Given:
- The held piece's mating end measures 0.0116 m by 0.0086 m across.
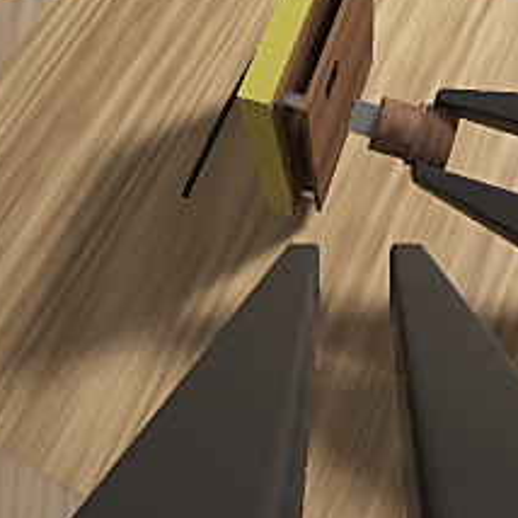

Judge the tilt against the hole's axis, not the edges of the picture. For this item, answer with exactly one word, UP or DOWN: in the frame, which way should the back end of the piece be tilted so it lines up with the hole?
UP
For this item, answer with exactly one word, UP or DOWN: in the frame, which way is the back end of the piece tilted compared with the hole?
DOWN
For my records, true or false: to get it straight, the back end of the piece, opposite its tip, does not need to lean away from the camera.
True
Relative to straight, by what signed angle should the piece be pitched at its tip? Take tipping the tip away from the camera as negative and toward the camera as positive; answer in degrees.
-13.7°
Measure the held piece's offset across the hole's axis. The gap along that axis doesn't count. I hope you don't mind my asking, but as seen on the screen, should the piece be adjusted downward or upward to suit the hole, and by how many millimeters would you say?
Upward, 10 mm
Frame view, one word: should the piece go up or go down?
up
